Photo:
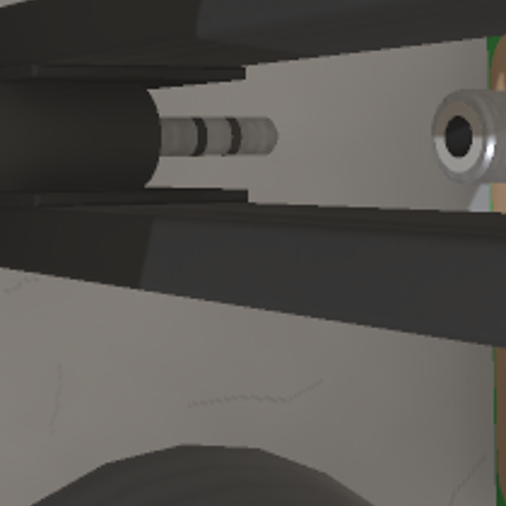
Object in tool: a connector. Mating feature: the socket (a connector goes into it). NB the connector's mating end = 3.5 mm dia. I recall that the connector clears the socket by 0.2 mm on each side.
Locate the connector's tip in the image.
(270, 136)

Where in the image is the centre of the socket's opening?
(458, 136)

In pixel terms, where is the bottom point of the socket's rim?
(458, 158)

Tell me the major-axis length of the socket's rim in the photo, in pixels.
42 px

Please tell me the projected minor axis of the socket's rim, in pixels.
28 px

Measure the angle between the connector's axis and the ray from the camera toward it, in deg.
56 deg

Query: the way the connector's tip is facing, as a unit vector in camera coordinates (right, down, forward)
[0.93, 0.00, 0.37]

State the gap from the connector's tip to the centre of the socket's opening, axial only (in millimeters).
16.7 mm

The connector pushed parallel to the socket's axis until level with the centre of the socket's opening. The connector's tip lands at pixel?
(423, 135)

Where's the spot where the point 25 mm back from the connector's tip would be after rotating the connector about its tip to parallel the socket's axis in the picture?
(14, 137)

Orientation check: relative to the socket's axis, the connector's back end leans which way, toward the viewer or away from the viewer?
toward

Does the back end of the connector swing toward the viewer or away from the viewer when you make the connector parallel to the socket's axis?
away

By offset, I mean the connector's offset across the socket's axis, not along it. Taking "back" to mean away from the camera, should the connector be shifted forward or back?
forward

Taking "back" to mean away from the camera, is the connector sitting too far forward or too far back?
too far back
